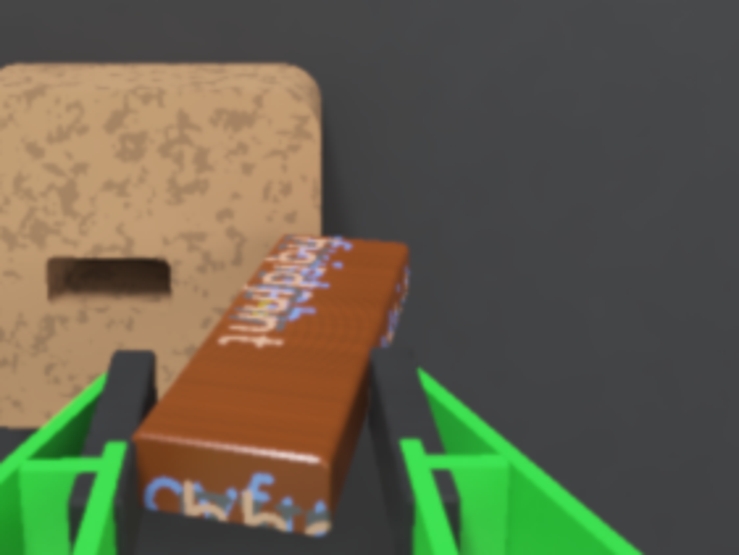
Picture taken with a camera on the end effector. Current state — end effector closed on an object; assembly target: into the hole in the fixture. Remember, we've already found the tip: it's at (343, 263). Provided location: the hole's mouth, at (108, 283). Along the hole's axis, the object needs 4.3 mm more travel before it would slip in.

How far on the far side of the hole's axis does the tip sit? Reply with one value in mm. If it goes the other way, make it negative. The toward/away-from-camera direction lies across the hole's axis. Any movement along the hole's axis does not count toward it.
-16.0
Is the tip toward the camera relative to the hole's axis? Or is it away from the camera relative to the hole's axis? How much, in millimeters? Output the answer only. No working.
16.0 mm toward
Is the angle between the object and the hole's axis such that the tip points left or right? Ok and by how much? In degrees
11 deg right
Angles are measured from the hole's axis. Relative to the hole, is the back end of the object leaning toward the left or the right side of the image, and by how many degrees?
Toward the left side, 11 degrees
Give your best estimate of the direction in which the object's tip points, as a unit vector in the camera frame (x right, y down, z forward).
[0.27, -0.21, 0.94]
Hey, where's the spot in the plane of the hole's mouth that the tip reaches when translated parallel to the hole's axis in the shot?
(343, 253)
